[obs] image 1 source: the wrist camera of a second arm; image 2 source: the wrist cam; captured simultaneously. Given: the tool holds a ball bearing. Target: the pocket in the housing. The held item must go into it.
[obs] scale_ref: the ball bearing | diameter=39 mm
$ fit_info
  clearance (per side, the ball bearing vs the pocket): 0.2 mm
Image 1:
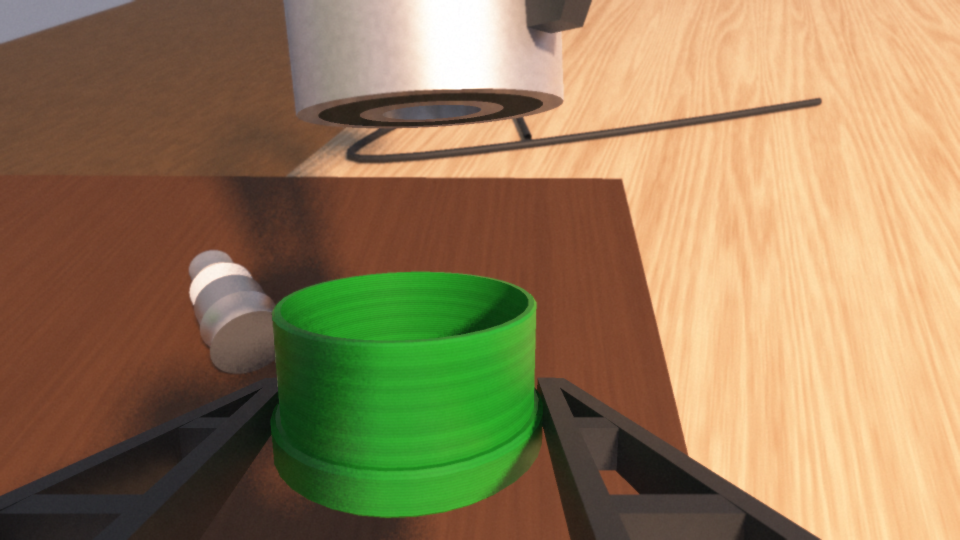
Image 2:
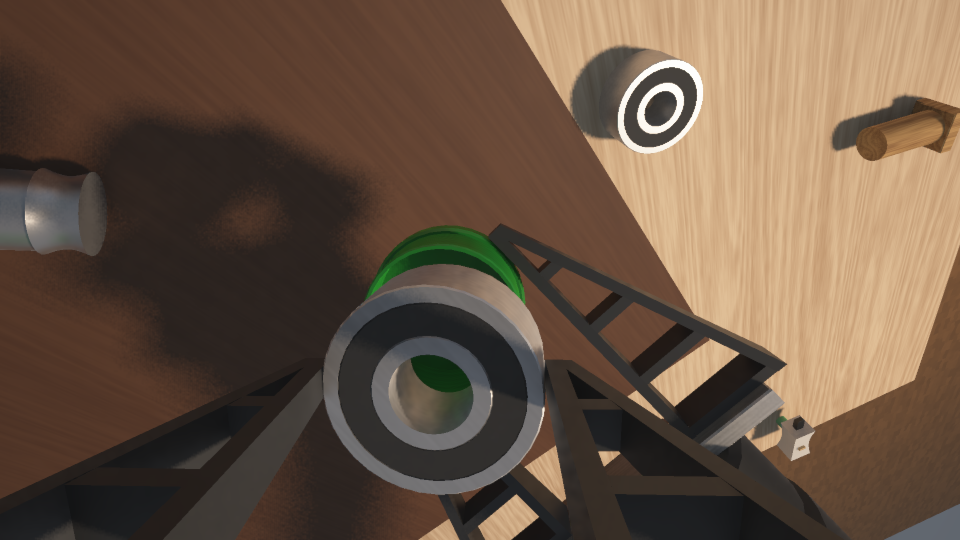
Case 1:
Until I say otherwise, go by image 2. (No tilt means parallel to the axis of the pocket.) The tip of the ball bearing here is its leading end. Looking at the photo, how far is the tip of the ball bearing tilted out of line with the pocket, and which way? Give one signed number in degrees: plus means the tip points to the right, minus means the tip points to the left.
4°
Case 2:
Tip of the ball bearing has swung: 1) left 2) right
2
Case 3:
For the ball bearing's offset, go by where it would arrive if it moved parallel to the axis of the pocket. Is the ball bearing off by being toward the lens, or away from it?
Toward the lens, 3.5 mm.
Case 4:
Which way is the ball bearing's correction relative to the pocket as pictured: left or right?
Left
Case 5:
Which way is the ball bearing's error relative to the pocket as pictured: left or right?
Right
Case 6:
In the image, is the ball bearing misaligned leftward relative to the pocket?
No
